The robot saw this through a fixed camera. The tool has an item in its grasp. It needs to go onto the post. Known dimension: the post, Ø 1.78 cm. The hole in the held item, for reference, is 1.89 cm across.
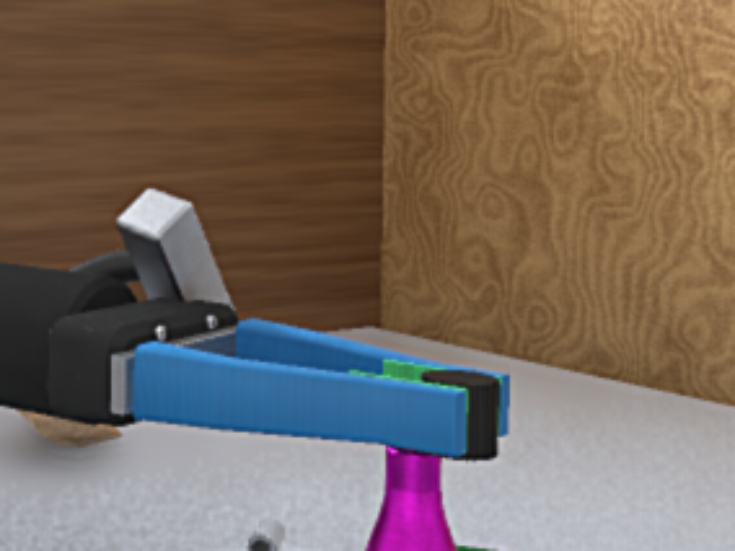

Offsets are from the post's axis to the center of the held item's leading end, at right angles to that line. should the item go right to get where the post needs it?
no

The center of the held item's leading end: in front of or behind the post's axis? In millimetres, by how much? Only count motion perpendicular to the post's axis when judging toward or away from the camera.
Can't tell exactly from this view: probably between 15 mm in front and 0 mm. I'd look again from closer, or from another side.

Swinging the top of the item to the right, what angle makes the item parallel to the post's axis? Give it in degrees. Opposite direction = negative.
0.0

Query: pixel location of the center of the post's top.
(413, 447)

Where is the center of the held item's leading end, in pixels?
(458, 451)

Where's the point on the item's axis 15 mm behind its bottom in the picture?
(459, 405)

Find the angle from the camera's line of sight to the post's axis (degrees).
76.4

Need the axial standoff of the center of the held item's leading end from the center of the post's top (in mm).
1

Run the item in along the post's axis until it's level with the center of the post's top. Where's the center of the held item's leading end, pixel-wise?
(458, 453)
